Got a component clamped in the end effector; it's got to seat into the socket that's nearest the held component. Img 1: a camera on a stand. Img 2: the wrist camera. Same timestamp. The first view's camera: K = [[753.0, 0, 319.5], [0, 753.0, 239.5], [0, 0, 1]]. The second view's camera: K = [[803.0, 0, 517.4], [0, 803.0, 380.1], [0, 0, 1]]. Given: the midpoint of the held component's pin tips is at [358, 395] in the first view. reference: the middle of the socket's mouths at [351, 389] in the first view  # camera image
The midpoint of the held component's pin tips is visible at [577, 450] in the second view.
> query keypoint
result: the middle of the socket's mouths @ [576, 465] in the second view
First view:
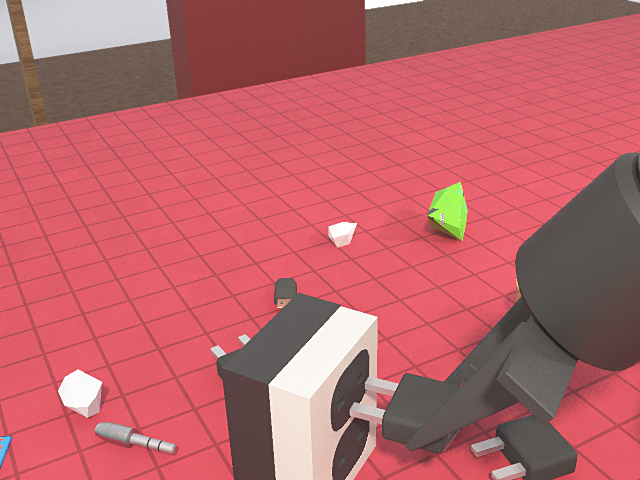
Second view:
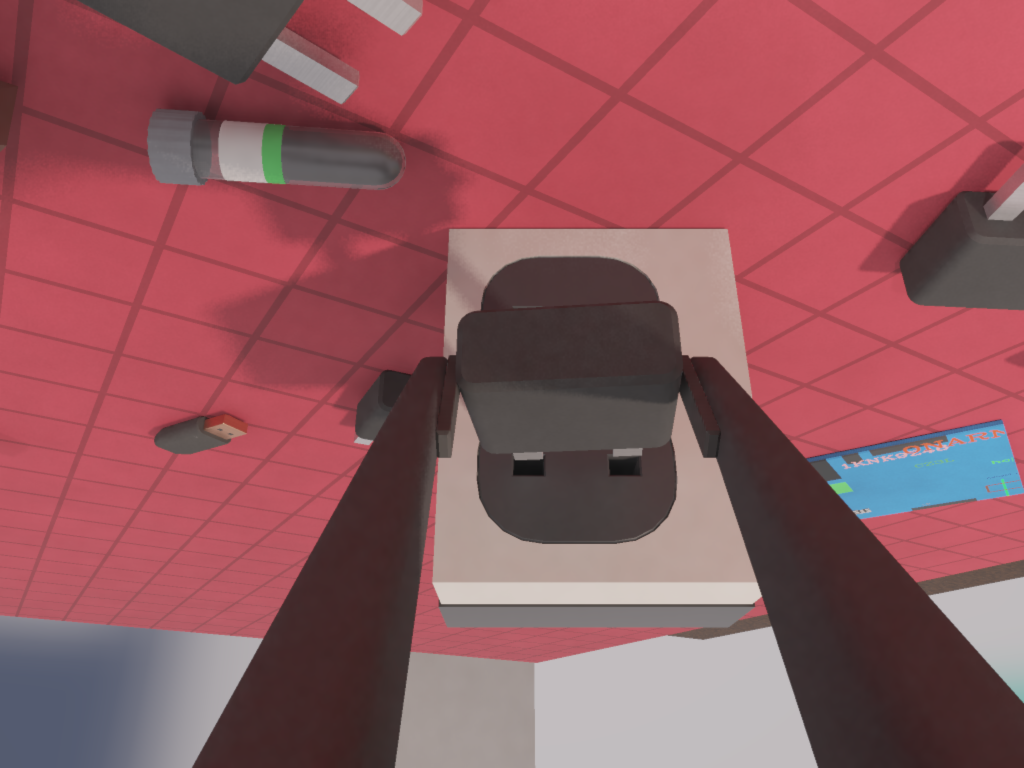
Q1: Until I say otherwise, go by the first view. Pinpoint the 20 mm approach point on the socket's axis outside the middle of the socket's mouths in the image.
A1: [386, 401]
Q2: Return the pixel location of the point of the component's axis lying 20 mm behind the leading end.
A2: [395, 404]
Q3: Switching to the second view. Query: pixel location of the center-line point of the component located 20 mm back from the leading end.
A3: [573, 413]
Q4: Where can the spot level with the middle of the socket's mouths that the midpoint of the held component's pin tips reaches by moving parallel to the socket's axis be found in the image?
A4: [576, 457]
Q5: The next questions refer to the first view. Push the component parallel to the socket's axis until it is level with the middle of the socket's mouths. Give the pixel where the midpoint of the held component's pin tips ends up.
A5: [351, 392]
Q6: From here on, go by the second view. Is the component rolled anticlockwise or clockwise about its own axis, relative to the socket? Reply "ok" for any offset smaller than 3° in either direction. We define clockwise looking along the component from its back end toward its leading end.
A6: ok
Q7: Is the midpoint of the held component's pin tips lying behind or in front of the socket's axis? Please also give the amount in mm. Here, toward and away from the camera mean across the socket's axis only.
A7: 2 mm behind
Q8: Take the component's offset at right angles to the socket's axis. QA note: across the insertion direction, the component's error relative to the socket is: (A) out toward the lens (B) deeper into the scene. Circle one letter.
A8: B
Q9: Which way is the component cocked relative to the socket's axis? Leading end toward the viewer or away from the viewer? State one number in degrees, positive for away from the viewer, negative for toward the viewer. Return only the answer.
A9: +1
